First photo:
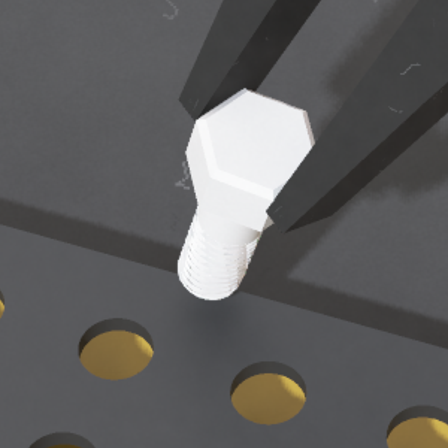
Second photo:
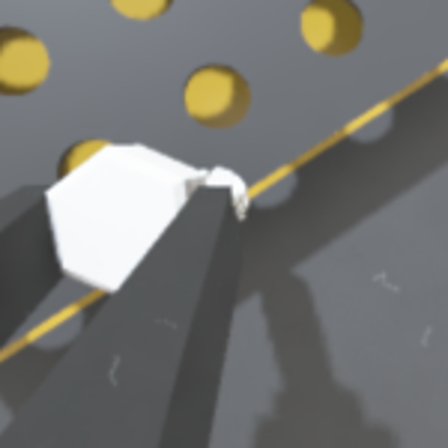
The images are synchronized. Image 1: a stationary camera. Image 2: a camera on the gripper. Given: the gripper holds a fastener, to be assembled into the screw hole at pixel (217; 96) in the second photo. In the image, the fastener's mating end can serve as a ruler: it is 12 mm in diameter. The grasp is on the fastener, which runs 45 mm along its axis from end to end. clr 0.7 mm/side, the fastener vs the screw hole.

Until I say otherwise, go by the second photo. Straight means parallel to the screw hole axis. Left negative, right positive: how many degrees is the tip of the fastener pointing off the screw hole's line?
13°

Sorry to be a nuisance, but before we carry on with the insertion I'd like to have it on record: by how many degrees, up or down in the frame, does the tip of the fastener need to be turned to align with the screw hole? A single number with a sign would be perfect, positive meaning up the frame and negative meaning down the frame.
-5°

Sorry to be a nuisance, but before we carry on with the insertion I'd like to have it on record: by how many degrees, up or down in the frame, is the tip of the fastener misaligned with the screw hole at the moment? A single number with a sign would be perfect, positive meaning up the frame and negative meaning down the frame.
+5°

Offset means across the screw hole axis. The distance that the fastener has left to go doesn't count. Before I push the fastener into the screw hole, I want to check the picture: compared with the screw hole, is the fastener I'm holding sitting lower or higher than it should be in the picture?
lower

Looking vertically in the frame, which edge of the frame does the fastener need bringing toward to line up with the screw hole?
The top edge

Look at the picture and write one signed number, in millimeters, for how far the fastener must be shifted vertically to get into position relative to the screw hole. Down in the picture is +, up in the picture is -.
-20.8 mm
